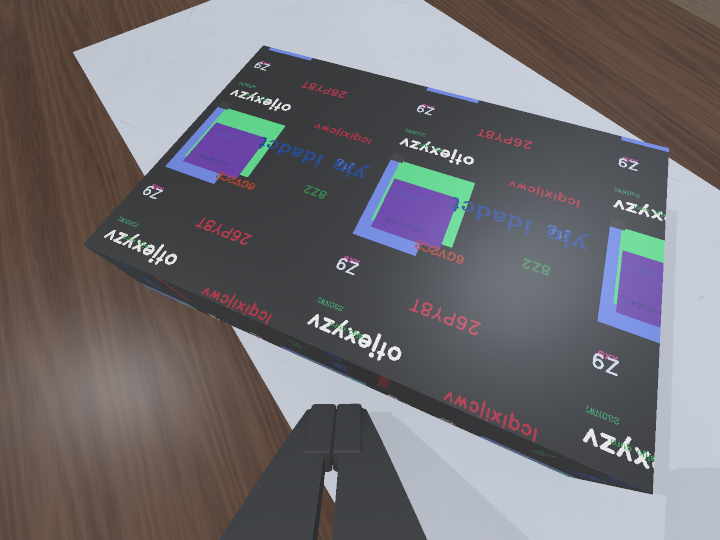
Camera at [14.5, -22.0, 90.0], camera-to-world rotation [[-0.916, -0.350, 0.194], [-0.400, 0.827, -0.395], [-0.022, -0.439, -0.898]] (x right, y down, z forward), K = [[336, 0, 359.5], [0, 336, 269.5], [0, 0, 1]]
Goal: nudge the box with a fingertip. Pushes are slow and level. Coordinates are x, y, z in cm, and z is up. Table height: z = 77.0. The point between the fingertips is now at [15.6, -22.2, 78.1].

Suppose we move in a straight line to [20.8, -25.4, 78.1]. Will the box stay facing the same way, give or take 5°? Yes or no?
No
